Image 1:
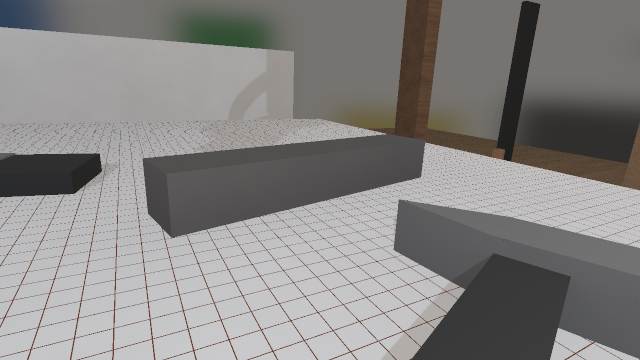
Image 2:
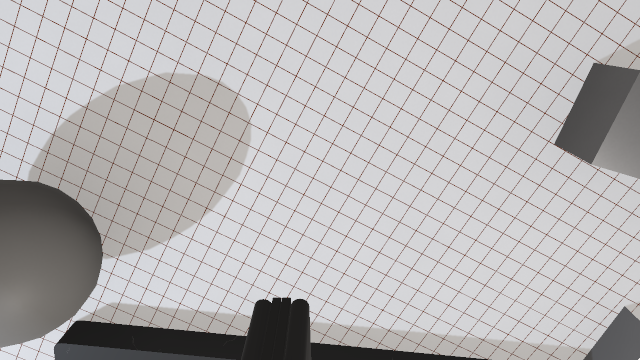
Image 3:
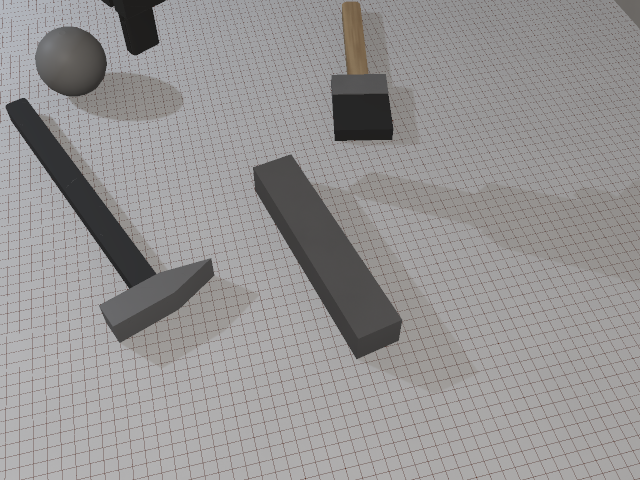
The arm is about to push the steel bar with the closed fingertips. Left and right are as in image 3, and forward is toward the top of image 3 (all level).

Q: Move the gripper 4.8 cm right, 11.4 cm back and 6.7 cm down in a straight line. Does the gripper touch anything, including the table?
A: No
